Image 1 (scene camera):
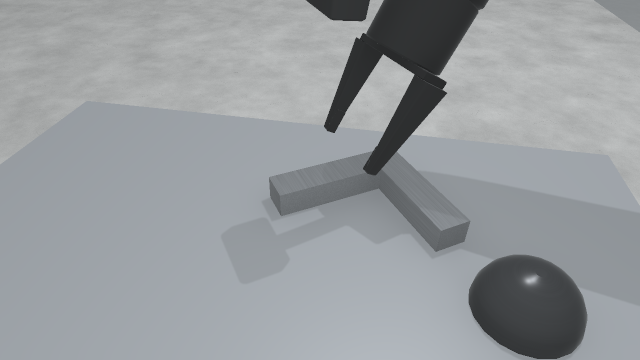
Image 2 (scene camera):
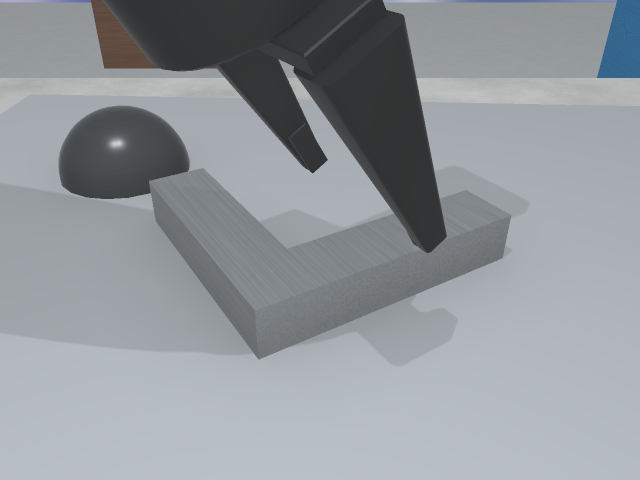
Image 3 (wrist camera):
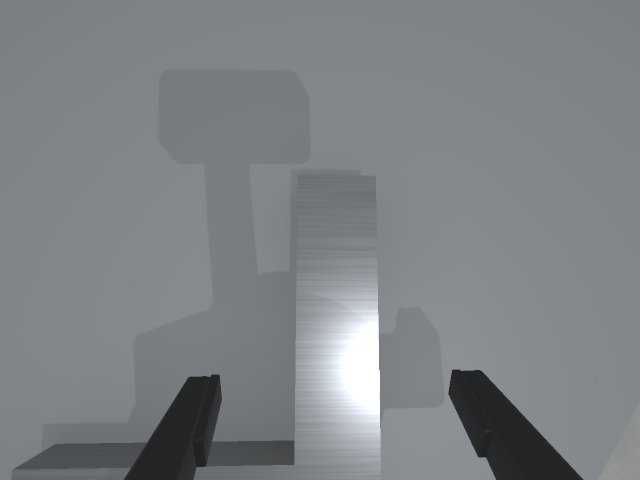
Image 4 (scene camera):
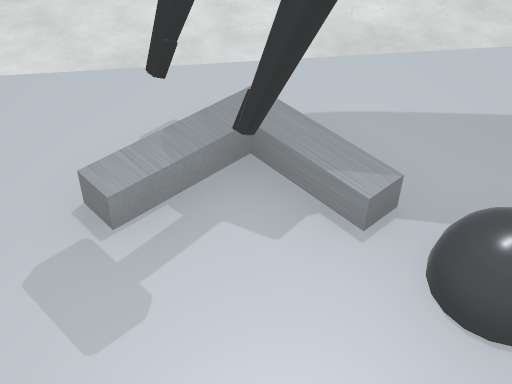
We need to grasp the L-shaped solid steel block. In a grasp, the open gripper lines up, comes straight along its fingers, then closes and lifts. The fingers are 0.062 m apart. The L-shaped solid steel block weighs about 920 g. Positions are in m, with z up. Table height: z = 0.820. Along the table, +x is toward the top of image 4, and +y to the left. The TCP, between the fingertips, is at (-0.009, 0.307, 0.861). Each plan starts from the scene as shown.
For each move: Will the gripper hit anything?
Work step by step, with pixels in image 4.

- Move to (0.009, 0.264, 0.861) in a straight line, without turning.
Path of the gripper's tip: (196, 102) to (280, 84)
Height above the table: 0.041 m to 0.041 m
Nothing is in the way.
Answer: No.

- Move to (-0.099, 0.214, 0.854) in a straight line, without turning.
Path of the gripper's tip: (196, 102) to (404, 239)
Height above the table: 0.041 m to 0.034 m
Nothing is in the way.
Answer: No.

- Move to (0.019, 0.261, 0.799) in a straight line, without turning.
Path of the gripper's tip: (196, 102) to (280, 163)
Height above the table: 0.041 m to -0.021 m
After 0.031 m, a finger hits the L-shaped solid steel block at (292, 148).
Answer: Yes.
